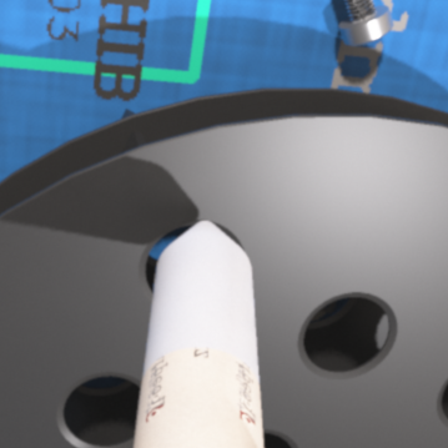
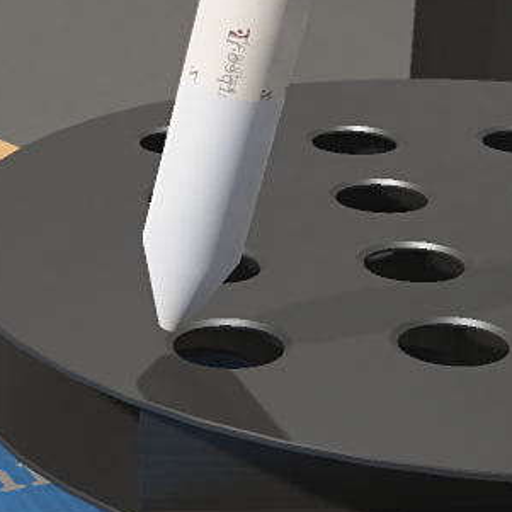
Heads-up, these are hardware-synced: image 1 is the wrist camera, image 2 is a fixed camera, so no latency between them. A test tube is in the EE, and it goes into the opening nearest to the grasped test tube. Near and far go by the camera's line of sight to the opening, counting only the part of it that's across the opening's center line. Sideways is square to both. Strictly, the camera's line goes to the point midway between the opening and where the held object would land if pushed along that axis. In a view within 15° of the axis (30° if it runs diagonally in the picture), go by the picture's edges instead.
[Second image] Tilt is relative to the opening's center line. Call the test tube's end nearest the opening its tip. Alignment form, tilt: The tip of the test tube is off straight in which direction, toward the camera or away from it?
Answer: The tip is off straight by 5° away from the camera.
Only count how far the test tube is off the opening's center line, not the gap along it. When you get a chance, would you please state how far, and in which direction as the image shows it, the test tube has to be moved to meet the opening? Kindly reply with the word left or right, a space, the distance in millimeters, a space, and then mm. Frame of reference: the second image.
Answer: right 13.4 mm
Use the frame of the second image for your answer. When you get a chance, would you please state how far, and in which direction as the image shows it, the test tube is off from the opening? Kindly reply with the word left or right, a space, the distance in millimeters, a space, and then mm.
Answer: left 13.4 mm
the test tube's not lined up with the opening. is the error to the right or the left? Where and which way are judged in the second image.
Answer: to the left
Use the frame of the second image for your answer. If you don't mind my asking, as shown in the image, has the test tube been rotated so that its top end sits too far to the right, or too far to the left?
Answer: Its top end sits 12° too far to the right.
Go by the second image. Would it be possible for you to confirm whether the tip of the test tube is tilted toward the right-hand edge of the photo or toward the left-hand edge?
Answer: It is tilted toward the left-hand edge.
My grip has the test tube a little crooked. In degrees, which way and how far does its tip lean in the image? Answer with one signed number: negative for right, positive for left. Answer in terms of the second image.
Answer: 12°
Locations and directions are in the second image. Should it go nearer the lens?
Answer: No
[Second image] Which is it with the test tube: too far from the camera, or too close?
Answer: Too close to the camera, 6.6 mm.
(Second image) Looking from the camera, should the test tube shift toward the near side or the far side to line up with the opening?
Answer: Far side
